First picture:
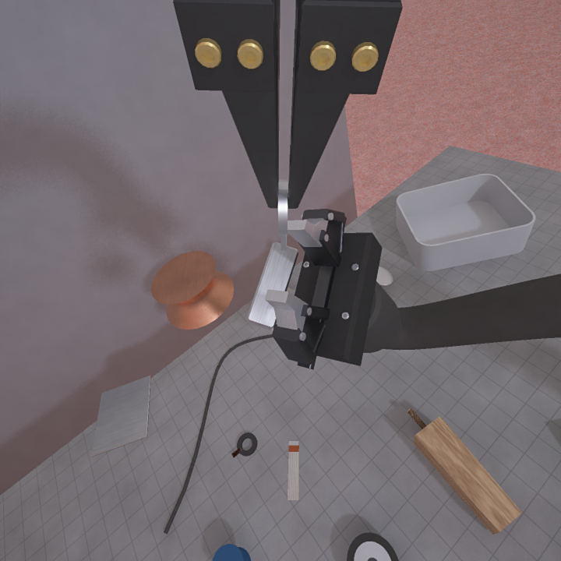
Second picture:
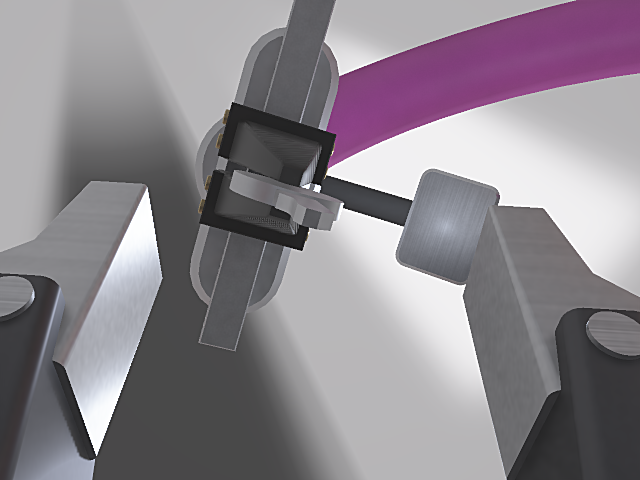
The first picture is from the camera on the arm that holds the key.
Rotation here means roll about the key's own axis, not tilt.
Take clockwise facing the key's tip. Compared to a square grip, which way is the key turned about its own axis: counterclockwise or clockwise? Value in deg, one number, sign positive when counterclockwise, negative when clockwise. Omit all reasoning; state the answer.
0.0
